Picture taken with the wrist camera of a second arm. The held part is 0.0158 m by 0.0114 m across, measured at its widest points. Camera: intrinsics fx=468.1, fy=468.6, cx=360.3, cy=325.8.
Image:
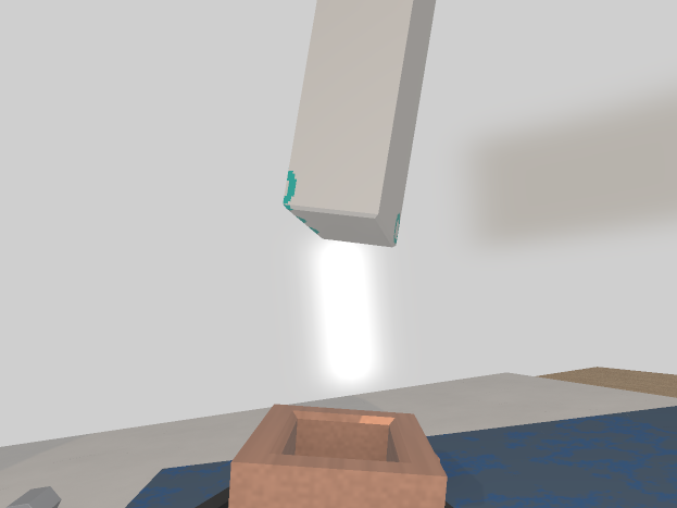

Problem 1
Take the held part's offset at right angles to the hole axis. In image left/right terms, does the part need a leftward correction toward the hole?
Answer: No

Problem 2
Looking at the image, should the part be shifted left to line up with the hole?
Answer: No

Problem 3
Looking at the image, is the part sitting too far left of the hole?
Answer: Yes

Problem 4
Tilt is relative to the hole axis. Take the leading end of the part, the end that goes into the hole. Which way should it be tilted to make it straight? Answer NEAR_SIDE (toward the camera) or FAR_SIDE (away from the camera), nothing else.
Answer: FAR_SIDE

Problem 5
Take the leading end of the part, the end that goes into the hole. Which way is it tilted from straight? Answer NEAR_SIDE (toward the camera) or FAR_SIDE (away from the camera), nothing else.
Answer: NEAR_SIDE

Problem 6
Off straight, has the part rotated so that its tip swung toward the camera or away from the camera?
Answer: Toward the camera

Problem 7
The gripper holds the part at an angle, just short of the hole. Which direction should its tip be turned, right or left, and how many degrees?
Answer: Right, 5 degrees

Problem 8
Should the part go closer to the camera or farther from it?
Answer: Farther
